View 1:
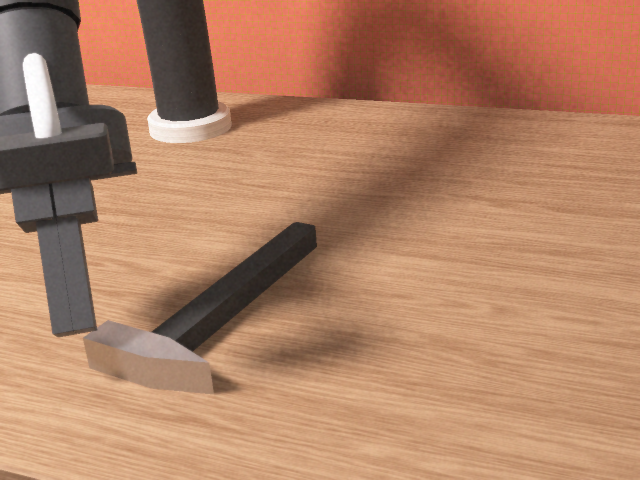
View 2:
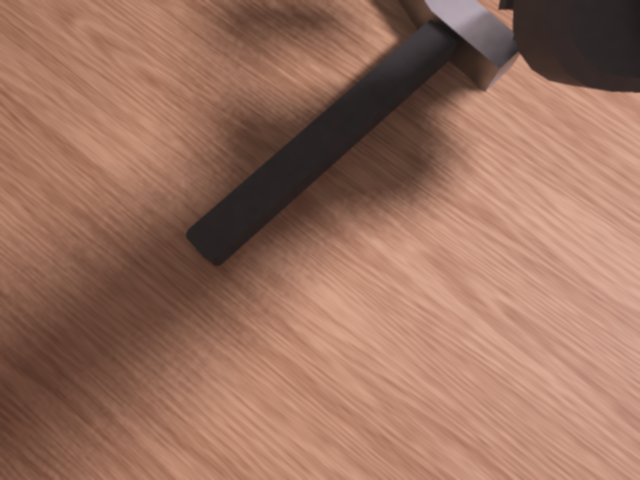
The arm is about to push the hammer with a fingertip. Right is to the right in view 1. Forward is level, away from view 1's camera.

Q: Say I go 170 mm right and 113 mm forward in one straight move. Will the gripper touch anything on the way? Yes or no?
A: No
